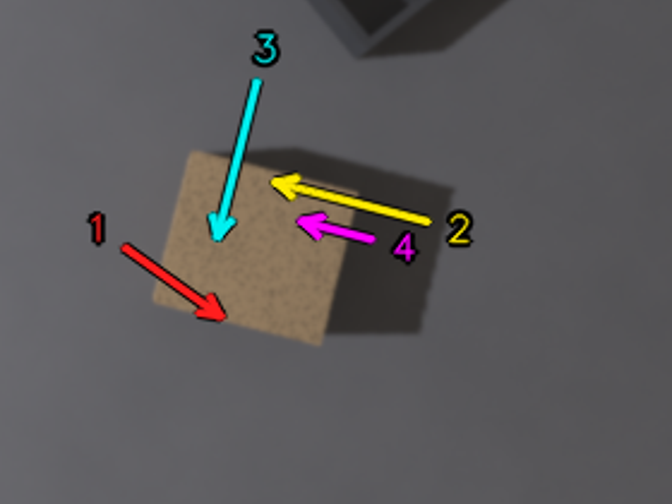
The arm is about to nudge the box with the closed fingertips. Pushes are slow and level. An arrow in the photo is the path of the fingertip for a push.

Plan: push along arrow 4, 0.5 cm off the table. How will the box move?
It slides, and turns counterclockwise by about 25° (seen from above).
